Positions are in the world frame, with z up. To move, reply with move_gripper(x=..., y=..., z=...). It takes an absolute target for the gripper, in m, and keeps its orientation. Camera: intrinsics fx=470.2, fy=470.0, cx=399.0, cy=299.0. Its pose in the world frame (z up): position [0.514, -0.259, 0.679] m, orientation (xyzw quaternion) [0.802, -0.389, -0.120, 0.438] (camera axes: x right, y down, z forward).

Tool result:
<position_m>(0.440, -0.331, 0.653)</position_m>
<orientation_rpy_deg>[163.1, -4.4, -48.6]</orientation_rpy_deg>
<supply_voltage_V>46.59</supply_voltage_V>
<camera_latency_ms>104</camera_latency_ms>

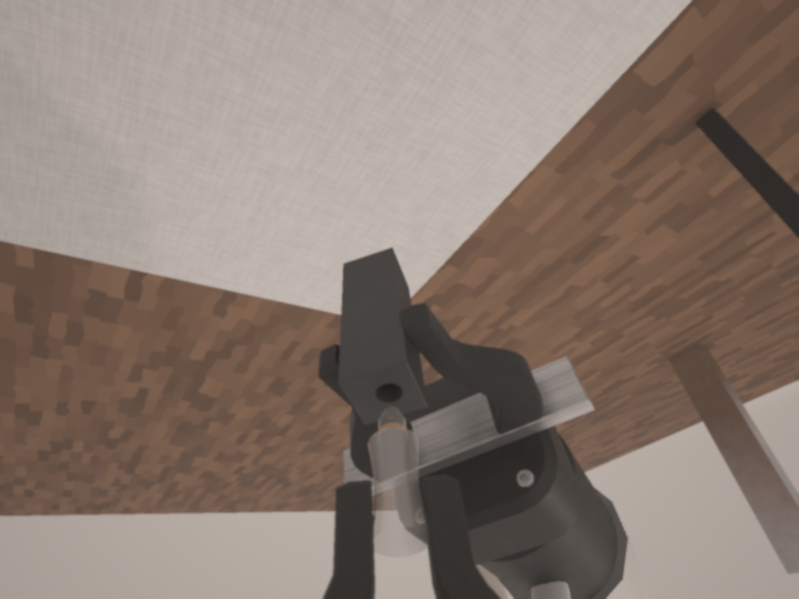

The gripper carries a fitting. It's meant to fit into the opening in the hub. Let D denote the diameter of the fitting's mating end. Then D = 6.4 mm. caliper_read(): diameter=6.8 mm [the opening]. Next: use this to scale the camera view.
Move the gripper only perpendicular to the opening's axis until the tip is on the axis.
move_gripper(x=0.443, y=-0.329, z=0.652)
